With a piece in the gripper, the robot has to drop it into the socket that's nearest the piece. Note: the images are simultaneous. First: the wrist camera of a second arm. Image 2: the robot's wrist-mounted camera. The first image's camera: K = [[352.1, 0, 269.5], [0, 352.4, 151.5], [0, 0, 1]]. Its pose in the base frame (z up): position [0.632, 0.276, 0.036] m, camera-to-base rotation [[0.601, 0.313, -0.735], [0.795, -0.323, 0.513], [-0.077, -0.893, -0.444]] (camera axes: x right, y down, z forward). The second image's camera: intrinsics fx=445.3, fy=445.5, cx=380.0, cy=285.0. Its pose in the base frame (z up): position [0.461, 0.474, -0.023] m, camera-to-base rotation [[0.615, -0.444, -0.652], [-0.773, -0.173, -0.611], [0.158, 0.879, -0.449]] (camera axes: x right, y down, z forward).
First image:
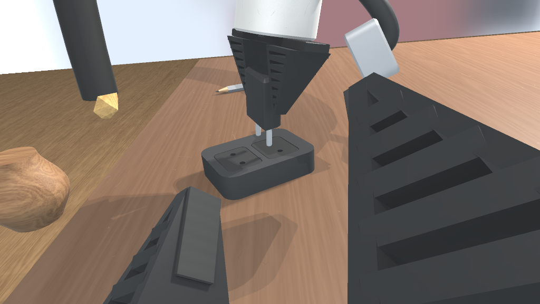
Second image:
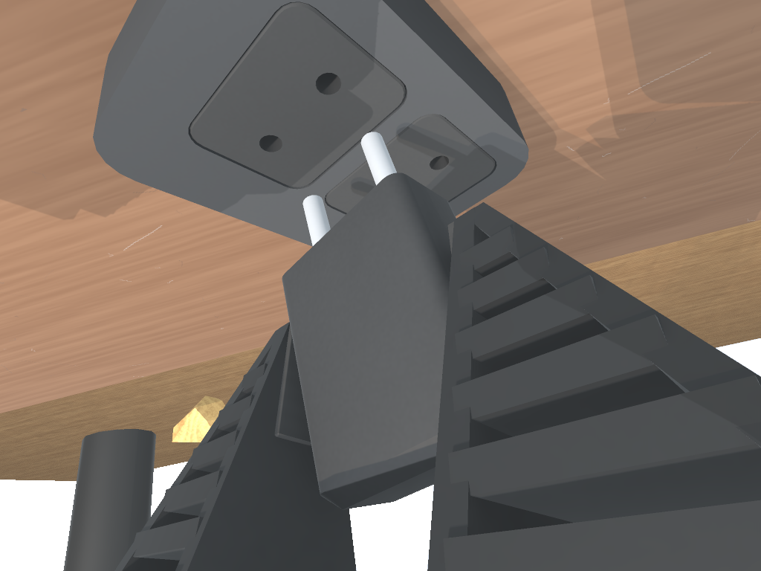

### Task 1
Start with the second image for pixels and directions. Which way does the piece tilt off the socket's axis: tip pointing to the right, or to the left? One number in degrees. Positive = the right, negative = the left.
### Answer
-6
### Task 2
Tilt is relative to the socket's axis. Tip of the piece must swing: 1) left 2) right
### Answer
2
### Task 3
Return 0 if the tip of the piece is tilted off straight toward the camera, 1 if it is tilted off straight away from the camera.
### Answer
1
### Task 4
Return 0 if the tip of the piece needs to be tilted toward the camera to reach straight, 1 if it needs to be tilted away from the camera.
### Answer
0
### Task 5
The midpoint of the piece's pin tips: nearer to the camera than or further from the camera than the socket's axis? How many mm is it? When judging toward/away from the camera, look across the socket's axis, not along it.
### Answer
7.0 mm further
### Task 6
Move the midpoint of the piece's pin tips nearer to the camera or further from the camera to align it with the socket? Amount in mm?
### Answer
7.0 mm nearer
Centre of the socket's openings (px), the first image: (274, 146)
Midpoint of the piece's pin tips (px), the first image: (263, 140)
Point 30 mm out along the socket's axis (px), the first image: (271, 114)
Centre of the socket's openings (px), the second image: (298, 115)
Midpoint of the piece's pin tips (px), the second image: (340, 171)
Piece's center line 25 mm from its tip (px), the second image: (370, 266)
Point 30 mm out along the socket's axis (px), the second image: (311, 239)
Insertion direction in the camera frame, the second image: [-0.16, -0.88, 0.45]
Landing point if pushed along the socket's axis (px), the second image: (335, 138)
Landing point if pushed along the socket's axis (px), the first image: (264, 150)
